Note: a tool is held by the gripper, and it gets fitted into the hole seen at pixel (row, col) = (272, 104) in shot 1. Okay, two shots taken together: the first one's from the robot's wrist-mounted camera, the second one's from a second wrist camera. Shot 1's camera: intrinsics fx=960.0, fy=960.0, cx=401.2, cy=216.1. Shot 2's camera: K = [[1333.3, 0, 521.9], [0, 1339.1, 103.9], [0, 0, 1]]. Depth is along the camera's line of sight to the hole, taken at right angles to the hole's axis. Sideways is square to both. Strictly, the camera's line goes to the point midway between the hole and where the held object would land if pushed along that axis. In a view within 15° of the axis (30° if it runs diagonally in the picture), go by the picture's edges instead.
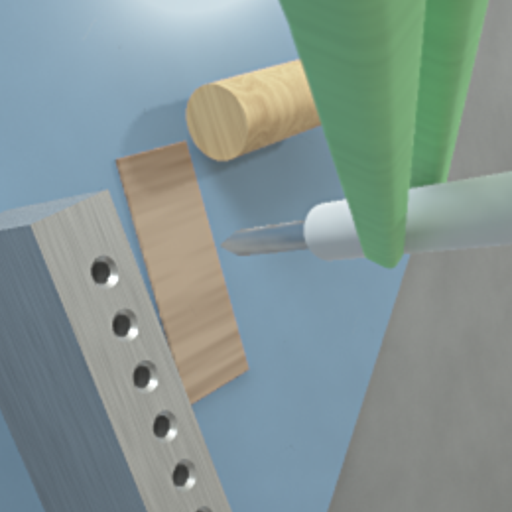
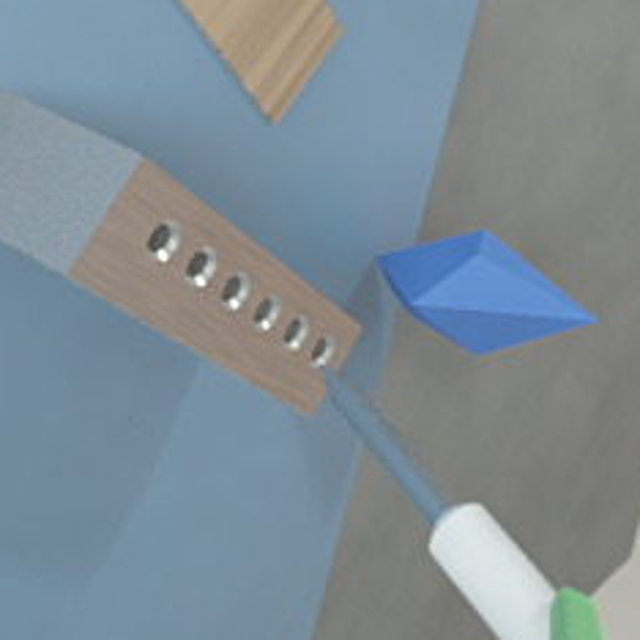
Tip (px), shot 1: (221, 245)
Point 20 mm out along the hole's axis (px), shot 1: (165, 263)
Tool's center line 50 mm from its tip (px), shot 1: (372, 226)
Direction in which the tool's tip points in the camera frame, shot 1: [-0.63, 0.09, 0.77]
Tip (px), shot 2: (320, 364)
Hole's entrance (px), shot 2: (164, 241)
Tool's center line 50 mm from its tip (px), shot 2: (510, 593)
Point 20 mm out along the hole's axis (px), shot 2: (245, 282)
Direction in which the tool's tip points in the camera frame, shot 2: [-0.62, -0.52, 0.59]
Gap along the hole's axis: 43.9 mm
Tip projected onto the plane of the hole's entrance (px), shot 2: (131, 264)
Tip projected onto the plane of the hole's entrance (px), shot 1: (77, 266)
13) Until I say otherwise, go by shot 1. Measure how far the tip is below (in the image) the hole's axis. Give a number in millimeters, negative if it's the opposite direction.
-2.1
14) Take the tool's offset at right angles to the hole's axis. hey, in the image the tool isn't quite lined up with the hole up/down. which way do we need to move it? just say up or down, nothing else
down
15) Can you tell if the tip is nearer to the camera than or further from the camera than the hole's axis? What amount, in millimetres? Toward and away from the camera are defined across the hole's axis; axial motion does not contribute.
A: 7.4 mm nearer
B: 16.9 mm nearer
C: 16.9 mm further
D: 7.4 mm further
A
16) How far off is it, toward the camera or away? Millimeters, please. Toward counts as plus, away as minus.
+7.4 mm
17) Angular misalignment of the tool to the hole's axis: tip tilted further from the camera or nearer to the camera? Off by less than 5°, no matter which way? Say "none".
Further
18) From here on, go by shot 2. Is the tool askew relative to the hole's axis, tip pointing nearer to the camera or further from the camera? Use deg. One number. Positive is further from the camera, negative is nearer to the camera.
6.2
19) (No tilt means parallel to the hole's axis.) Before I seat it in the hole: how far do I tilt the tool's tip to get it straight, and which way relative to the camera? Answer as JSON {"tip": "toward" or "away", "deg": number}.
{"tip": "toward", "deg": 6.2}
